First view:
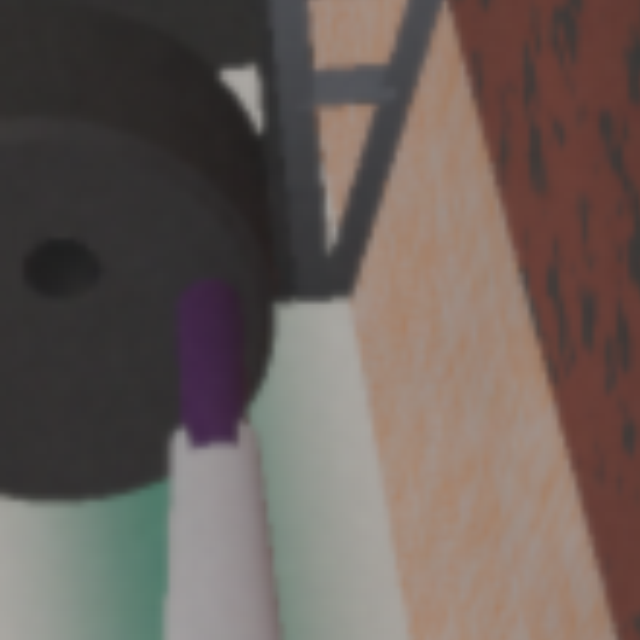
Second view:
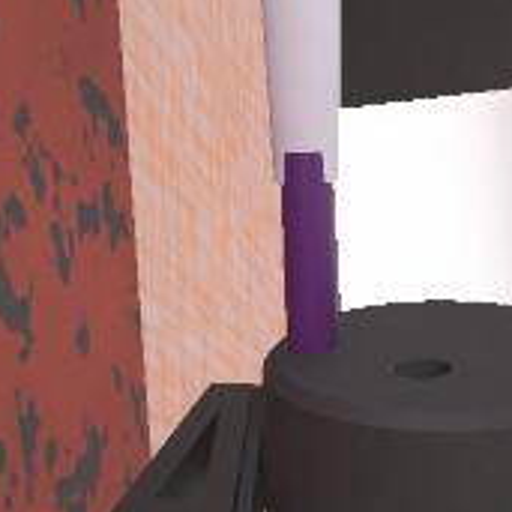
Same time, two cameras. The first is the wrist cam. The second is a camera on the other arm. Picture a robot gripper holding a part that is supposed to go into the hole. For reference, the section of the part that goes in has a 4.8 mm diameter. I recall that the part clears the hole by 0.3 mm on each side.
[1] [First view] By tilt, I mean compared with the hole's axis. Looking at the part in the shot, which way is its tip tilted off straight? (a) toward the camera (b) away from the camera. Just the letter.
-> a

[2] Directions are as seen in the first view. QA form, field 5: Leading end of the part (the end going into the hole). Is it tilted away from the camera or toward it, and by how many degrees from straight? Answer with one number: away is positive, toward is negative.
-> -2.7°

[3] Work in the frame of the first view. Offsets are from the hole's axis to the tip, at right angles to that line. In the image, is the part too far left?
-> No

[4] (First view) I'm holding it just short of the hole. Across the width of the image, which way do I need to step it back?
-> To the left.

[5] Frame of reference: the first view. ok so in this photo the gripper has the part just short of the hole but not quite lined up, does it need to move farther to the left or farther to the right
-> farther to the left

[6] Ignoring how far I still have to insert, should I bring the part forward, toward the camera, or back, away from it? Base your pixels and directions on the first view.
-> I should bring it forward.

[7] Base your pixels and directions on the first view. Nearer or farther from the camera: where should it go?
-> nearer

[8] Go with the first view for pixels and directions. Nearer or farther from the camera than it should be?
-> farther

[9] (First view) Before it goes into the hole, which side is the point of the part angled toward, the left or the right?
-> It's angled toward the left.

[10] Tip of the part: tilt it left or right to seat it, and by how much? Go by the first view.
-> Right by 1.8°

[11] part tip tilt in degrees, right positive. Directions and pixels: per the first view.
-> -1.8
